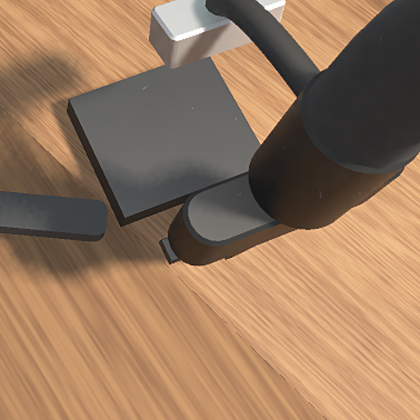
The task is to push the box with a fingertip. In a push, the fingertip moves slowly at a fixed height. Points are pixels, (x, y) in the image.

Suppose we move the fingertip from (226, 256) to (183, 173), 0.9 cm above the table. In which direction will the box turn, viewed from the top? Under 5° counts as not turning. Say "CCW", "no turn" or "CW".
no turn
